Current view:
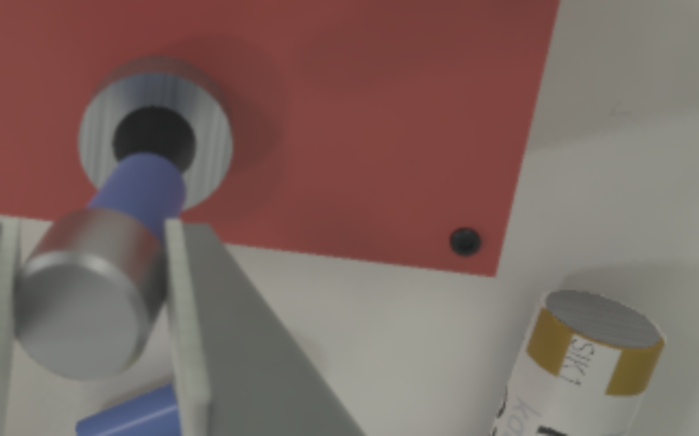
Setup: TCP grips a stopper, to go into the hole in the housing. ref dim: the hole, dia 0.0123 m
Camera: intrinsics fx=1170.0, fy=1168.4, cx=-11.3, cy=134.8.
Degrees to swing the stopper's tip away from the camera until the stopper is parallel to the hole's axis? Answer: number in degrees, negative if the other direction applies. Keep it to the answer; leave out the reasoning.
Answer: +2

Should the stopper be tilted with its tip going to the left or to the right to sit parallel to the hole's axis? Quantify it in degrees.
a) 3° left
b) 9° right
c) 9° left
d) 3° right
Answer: c

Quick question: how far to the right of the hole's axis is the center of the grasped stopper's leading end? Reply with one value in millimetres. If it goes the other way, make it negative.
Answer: 0
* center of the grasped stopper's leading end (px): [147, 189]
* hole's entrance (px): [154, 145]
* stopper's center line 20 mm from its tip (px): [111, 255]
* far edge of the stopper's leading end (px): [142, 223]
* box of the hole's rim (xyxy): [112, 105, 196, 183]
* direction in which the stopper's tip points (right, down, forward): [0.34, -0.35, 0.87]
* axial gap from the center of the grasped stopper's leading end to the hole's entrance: 16 mm
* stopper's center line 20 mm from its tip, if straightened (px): [136, 256]
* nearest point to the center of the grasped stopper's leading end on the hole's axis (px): [146, 189]
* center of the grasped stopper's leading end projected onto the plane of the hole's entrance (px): [155, 145]
